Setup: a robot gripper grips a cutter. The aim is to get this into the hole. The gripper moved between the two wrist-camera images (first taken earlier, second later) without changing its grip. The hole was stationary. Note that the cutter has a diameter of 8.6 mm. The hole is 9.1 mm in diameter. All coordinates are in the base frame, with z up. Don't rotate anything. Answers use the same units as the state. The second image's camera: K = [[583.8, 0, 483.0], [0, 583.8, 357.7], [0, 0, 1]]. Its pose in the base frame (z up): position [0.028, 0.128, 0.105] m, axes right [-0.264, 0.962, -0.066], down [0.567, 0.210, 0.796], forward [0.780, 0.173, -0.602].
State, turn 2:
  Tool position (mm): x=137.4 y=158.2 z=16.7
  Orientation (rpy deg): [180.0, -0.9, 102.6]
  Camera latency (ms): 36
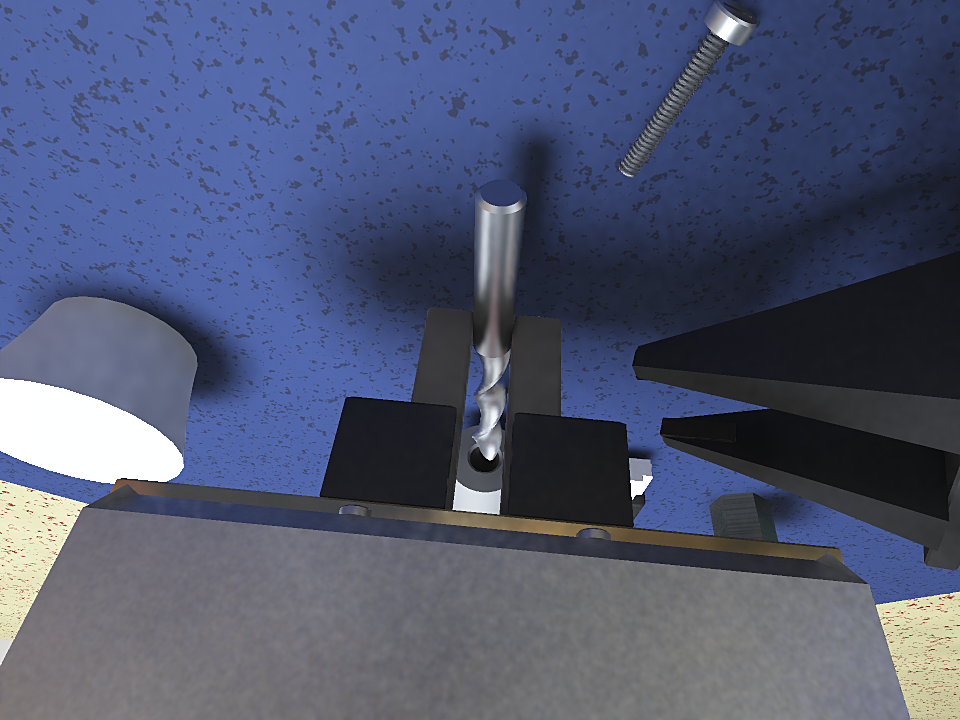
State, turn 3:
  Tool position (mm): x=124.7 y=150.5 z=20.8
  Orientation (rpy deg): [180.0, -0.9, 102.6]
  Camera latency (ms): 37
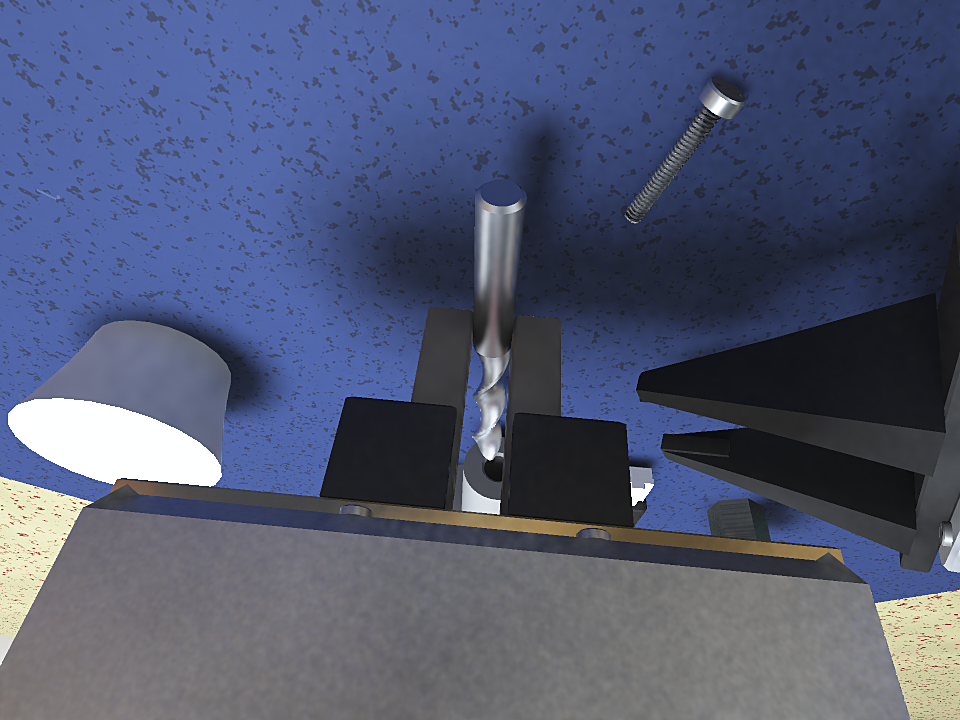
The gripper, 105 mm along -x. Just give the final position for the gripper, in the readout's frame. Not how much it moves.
x=19.7 y=150.5 z=20.8

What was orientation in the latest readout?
[180.0, -0.9, 102.6]

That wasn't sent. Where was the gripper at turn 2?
x=137.4 y=158.2 z=16.7
